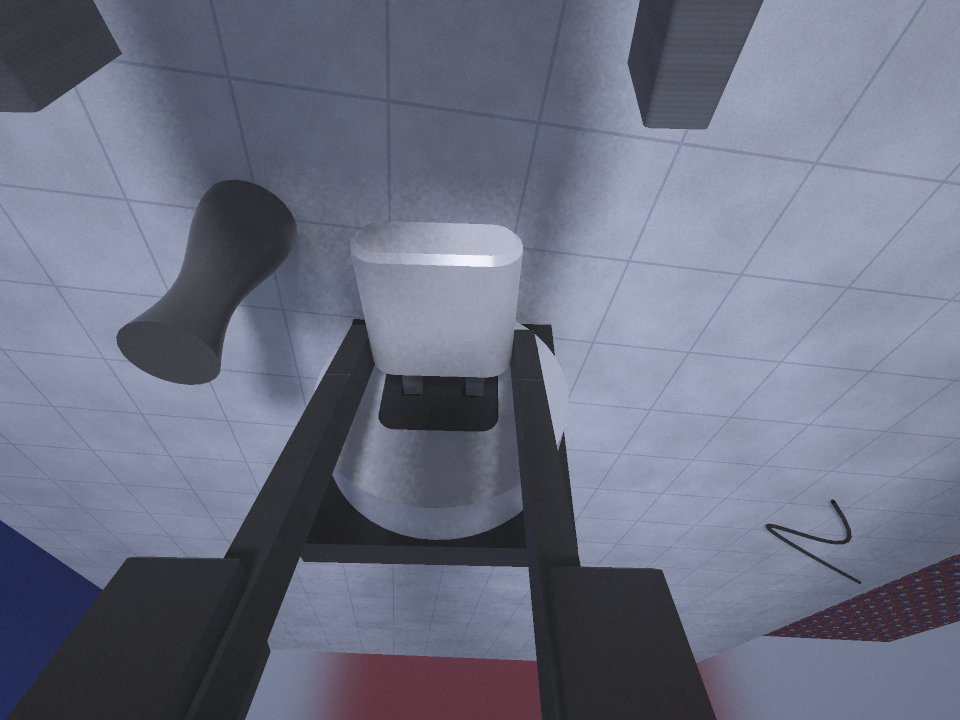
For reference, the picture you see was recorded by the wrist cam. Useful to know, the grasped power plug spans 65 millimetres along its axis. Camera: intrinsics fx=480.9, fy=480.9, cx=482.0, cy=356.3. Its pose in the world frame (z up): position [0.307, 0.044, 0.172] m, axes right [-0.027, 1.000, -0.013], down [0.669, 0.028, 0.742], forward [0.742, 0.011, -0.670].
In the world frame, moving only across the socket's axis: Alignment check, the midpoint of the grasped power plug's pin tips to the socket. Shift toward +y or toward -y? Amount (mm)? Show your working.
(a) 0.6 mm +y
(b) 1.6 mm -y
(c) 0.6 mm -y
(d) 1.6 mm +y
Move to the right ≈ -1.4 mm, along [0.00, 0.99, -0.11]
Move away from the viewer ≈ 2.2 mm, along [0.00, -0.11, -0.99]
y: -1.4 × 0.99 + 2.2 × -0.11 = -1.6 mm
Answer: b
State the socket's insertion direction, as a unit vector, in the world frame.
[1.00, 0.00, 0.00]
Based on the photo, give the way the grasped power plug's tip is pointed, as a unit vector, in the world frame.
[1.00, 0.00, 0.00]
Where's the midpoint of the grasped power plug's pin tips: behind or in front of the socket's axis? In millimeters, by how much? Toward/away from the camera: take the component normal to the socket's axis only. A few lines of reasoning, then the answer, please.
Tip at (444, 391), socket at (440, 391)
Gap along the axis ≈ 2.8 mm
Pushed straight in, it lands at (444, 395)
Its miss has a component of 4.7 px toward the viewer
Scale that way ≈ 2.16 px/mm
Offset = 4.7 / 2.16 = 2.2 mm
Answer: 2.2 mm in front
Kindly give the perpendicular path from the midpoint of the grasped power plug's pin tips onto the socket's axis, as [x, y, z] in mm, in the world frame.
[0.0, -1.6, -2.0]
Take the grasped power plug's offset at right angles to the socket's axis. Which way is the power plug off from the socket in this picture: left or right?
right
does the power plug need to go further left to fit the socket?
yes
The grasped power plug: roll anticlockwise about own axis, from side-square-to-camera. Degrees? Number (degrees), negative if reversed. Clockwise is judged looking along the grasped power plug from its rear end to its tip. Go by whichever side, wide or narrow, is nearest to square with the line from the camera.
-6
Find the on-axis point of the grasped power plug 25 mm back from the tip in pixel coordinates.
(442, 343)
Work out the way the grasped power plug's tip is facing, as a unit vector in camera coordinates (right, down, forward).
[-0.03, 0.67, 0.74]
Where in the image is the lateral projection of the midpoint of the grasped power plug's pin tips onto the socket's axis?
(440, 386)
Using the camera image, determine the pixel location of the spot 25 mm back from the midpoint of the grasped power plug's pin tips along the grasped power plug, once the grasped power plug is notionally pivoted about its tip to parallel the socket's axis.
(442, 343)
